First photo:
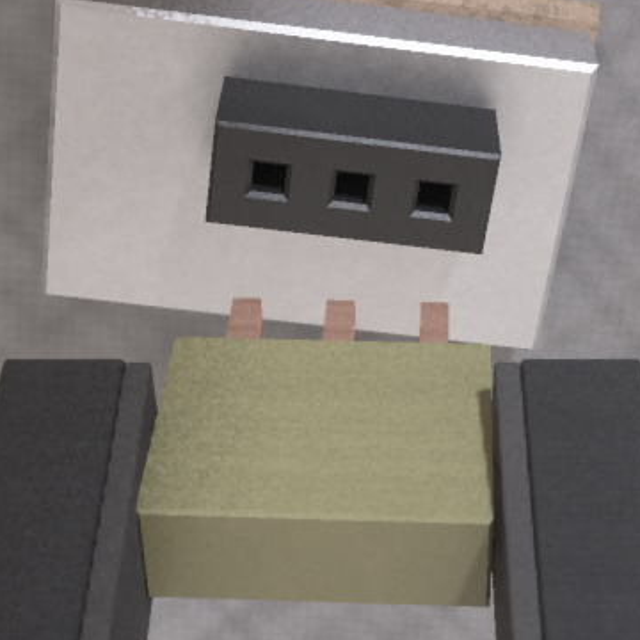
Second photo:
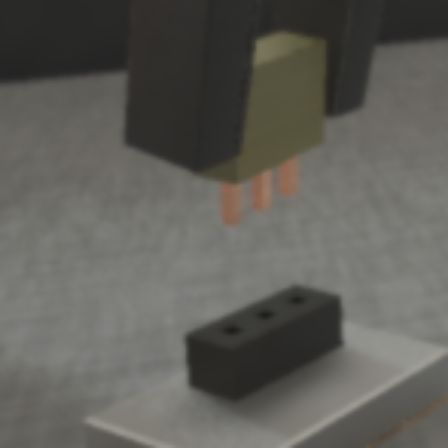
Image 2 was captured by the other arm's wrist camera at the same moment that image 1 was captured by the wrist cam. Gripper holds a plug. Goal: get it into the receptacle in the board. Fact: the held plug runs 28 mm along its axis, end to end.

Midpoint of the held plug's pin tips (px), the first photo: (341, 311)
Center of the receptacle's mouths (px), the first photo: (351, 190)
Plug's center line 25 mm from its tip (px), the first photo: (318, 531)
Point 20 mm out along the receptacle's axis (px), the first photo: (346, 307)
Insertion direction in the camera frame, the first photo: [0.00, -0.45, 0.89]
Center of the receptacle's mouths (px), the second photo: (265, 313)
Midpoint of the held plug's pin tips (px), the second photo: (261, 208)
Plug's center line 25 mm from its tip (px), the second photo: (260, 67)
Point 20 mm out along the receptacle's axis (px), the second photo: (259, 203)
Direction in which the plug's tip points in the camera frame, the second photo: [-0.06, 0.95, 0.31]
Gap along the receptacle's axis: 19 mm
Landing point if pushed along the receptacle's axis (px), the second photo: (267, 314)
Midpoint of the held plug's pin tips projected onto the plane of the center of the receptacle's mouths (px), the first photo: (346, 197)

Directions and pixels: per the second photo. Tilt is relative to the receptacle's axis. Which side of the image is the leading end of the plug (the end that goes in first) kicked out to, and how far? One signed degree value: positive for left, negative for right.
3°

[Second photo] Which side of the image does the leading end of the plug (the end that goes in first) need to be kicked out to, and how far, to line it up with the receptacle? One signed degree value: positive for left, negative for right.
-3°

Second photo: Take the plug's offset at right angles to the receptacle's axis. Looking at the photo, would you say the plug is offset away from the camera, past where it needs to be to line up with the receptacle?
No

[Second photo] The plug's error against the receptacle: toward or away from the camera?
Toward

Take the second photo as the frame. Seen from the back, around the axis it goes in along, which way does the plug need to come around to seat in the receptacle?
Clockwise

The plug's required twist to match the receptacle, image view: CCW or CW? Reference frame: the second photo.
CW

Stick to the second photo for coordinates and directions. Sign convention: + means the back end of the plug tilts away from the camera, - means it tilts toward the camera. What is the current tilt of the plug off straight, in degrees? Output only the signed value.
-5

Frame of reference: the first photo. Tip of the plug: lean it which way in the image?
Left

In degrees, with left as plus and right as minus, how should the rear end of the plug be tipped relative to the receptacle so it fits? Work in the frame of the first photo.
-2°
